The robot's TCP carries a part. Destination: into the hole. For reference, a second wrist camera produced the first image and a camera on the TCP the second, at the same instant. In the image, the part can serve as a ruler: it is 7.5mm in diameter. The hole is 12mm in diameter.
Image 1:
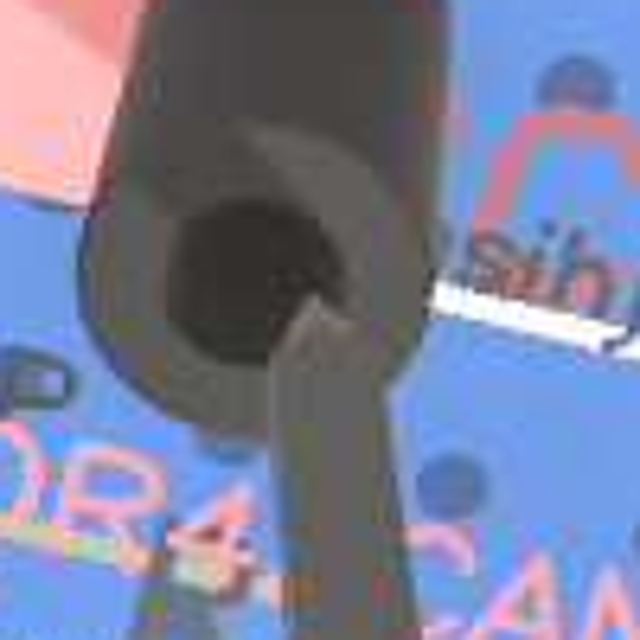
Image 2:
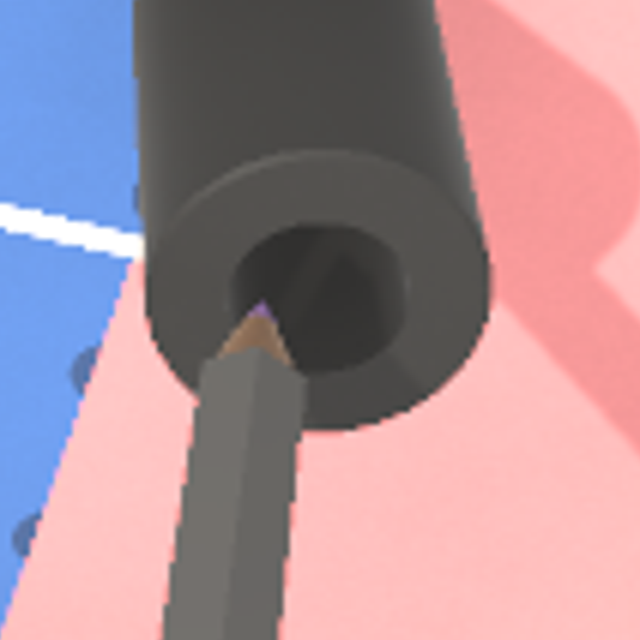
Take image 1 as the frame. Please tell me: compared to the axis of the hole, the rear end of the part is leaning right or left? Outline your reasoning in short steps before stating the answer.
Leading end at (313, 299)
30 mm back along its center line: (346, 585)
If it were straight, that would be at (272, 588)
The difference has a component of 72.5 px right
At about 18.43 px/mm, that's 72.5 / 18.43 = 3.9 mm
Its rear end leans asin(3.9 / 30) = 7° that way, so its leading end points left
Answer: right
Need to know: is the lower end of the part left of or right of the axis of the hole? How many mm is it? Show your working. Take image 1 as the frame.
Leading end at (313, 299), hole at (253, 284)
Gap along the axis ≈ 1.4 mm
Pushed straight in, it lands at (314, 288)
Its miss has a component of 60.7 px right
Scale that way ≈ 15.85 px/mm
Offset = 60.7 / 15.85 = 3.8 mm
Answer: right, 3.8 mm
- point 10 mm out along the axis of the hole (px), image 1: (238, 370)
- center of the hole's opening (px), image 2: (318, 299)
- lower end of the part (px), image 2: (261, 308)
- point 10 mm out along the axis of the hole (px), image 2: (331, 392)
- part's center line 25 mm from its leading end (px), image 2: (228, 560)
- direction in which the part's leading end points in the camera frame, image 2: [0.13, -0.43, 0.89]
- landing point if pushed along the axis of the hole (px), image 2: (260, 295)
